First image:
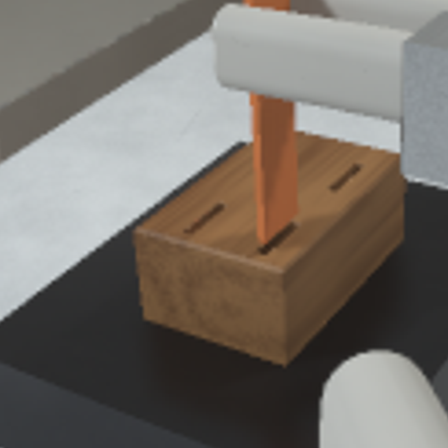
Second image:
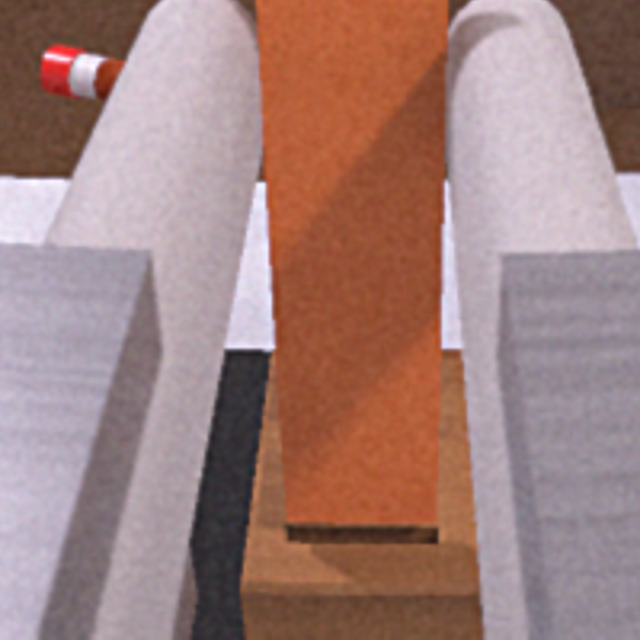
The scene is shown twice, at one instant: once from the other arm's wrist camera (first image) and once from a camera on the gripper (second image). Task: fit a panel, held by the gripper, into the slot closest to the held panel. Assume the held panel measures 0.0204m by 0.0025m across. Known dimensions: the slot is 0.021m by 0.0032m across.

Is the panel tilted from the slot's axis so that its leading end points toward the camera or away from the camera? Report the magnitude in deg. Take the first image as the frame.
0 degrees

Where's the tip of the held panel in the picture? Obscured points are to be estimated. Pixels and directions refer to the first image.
(278, 227)

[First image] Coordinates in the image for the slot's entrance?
(279, 237)

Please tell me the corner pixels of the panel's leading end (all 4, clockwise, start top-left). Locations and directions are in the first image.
(258, 242), (291, 212), (298, 214), (265, 244)

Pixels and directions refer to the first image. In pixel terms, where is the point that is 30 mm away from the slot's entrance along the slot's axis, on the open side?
(275, 151)

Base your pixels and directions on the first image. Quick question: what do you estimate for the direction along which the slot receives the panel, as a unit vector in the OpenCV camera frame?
[0.09, 0.85, 0.52]

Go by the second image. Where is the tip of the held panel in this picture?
(361, 517)

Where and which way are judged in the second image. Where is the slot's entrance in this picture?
(362, 534)

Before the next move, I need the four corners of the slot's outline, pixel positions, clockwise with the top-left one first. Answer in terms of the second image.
(287, 524), (437, 526), (438, 542), (285, 540)

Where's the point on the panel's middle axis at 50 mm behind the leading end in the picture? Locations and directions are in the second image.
(355, 219)

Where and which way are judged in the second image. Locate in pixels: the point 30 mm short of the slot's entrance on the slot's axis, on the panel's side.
(359, 374)

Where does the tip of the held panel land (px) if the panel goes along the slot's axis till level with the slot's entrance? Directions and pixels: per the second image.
(361, 534)

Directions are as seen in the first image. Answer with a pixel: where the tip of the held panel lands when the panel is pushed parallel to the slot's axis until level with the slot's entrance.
(279, 237)
